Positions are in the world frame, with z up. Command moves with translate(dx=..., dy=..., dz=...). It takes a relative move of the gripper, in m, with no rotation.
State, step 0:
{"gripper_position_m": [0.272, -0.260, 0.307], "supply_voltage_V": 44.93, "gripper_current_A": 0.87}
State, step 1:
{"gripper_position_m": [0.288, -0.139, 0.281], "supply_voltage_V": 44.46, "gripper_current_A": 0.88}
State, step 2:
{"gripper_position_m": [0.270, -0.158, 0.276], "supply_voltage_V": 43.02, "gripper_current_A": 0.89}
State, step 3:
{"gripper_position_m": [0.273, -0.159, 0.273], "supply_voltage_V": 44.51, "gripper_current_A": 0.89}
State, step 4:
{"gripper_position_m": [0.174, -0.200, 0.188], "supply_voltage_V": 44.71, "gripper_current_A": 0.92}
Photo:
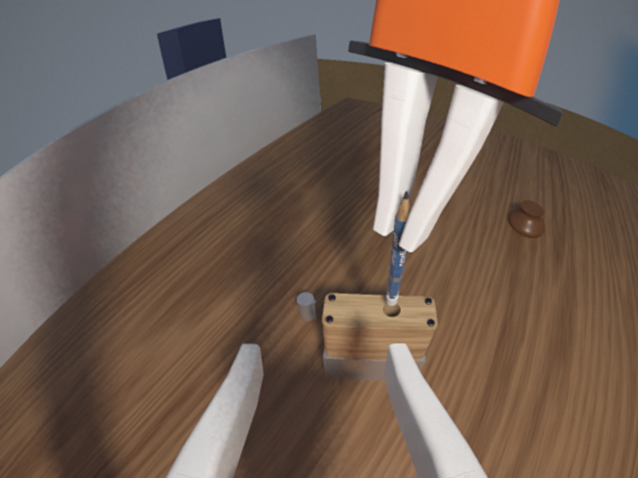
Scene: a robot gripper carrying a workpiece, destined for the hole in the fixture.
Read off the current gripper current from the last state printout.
0.92 A
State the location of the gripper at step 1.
[0.288, -0.139, 0.281]
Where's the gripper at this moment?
[0.174, -0.200, 0.188]
